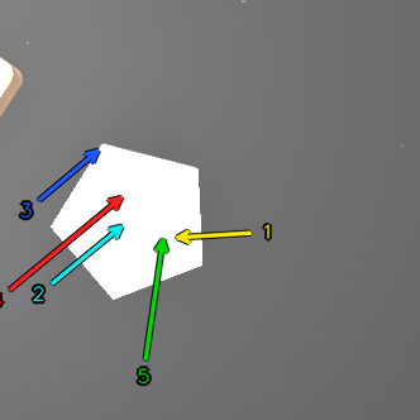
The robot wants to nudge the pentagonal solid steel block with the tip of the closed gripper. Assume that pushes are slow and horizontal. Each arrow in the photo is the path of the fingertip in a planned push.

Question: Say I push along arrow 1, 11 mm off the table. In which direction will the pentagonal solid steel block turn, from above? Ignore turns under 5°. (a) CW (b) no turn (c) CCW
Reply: a

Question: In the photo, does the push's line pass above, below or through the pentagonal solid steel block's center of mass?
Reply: Below it

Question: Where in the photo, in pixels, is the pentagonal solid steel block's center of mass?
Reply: (133, 218)

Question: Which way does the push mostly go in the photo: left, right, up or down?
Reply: left

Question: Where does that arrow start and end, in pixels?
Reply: From (249, 233) to (178, 237)
